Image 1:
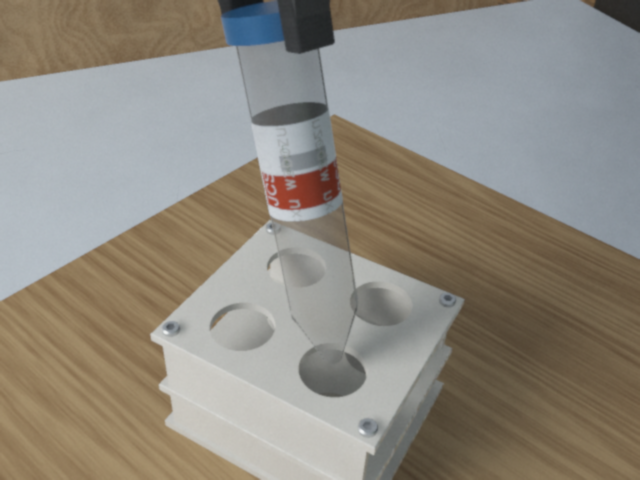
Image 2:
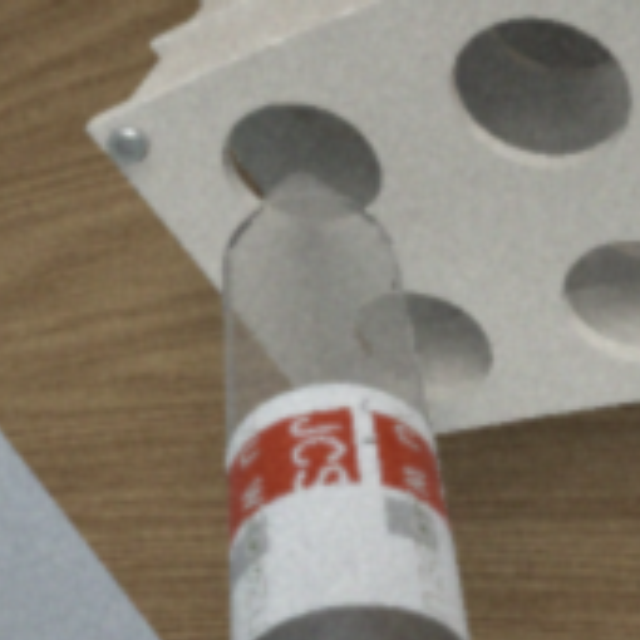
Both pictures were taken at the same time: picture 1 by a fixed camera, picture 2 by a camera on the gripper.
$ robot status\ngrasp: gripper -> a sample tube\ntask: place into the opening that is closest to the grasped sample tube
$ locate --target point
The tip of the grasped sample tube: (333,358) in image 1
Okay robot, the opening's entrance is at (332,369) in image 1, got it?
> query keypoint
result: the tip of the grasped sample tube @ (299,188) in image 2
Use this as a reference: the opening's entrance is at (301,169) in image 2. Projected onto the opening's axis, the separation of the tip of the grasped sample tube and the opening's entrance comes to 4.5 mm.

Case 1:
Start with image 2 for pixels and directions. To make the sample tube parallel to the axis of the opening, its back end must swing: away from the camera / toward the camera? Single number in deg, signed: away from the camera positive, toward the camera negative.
9.6

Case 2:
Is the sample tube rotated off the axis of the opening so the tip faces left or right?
left

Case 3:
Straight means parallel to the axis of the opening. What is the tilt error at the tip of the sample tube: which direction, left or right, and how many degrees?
Left, 15.8°

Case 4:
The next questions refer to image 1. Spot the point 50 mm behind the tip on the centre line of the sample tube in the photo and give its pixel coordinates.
(311,236)

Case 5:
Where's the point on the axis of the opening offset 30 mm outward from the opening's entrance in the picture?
(337,312)

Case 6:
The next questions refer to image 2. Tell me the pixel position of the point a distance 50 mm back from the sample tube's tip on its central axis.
(324,397)

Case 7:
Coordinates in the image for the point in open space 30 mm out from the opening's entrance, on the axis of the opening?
(245,282)

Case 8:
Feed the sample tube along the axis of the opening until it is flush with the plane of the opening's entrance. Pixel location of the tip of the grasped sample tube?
(307,173)

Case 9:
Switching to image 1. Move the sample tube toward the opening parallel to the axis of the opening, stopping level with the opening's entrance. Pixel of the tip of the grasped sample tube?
(332,366)
